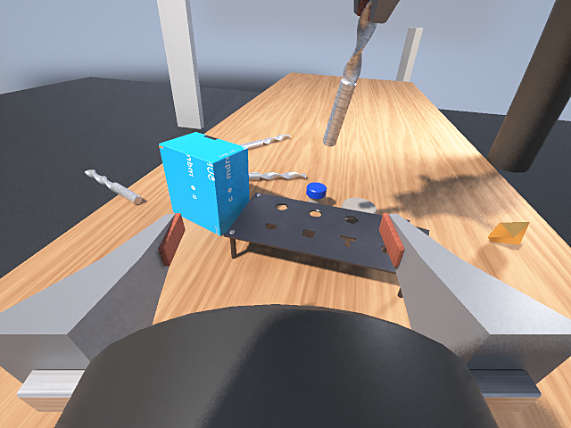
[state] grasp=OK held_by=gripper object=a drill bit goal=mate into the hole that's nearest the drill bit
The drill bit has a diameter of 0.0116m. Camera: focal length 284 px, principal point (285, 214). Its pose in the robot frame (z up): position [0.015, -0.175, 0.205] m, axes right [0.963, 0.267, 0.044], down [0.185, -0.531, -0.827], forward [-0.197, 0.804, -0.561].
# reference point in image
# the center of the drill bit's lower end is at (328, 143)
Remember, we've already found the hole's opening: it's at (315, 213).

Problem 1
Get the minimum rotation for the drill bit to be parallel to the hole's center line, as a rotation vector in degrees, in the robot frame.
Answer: [-11, -10, 0]
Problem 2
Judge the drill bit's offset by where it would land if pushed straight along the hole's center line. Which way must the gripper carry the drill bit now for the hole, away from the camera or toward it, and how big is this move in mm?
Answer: Away from the camera, 6 mm.
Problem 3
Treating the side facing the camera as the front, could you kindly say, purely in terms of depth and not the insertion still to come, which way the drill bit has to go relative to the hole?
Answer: Toward the back
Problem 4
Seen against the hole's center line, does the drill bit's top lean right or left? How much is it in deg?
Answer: right, 9 deg
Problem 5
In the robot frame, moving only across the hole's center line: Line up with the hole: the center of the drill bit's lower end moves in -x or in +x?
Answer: -x
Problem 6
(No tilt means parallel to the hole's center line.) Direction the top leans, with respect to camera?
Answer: Toward the camera.
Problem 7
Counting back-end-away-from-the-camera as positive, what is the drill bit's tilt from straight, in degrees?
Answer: -12 degrees
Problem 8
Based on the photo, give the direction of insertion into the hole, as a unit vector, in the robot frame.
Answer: [0.00, 0.00, -1.00]
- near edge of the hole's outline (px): (315, 216)
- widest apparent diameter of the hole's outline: 12 px
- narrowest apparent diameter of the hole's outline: 6 px
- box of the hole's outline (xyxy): [309, 209, 321, 216]
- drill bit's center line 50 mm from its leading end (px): (347, 84)
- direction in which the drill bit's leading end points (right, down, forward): [-0.16, 0.66, 0.73]
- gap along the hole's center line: 75 mm
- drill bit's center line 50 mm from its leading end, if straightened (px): (337, 78)
